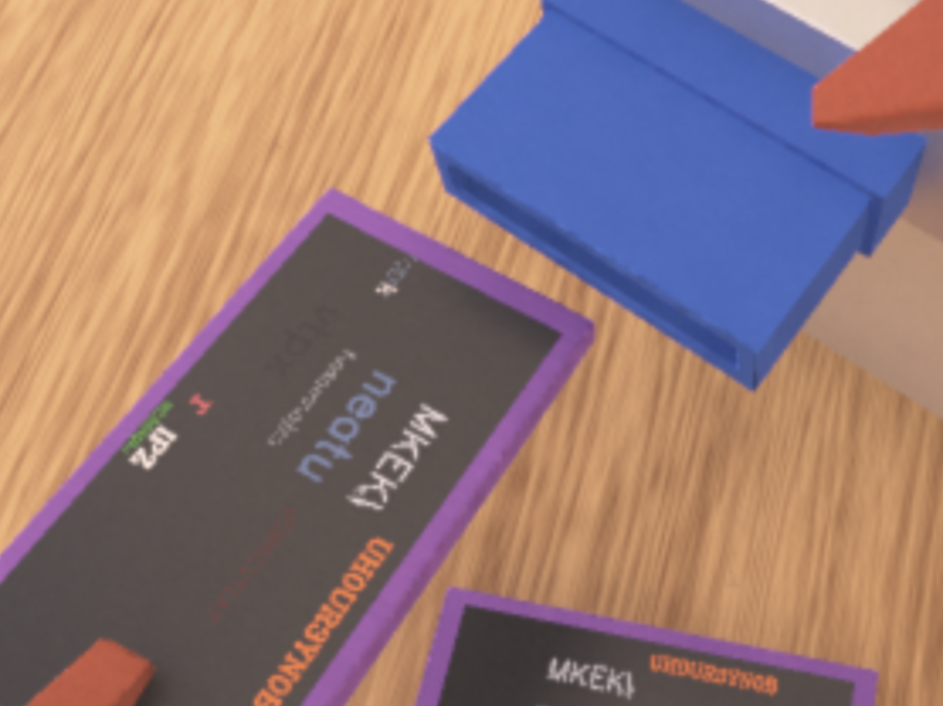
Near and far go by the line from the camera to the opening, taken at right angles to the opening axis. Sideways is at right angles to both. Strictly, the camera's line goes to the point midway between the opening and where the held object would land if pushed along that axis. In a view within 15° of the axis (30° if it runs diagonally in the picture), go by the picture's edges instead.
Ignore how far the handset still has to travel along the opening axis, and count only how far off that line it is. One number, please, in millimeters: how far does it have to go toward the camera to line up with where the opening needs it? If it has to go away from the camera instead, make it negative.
+25 mm

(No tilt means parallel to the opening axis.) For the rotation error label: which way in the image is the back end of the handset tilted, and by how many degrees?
Right, 3.3°

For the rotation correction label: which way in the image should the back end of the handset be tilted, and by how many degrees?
Left, 3.3°

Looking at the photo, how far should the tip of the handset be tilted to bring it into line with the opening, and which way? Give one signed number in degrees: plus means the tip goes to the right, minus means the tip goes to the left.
3.3°

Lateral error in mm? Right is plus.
-17 mm

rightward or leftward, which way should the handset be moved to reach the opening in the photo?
rightward

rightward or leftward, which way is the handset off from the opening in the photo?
leftward

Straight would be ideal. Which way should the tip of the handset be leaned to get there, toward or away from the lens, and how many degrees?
Toward the lens, 9.6°

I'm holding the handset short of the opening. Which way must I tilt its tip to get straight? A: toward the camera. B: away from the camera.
A
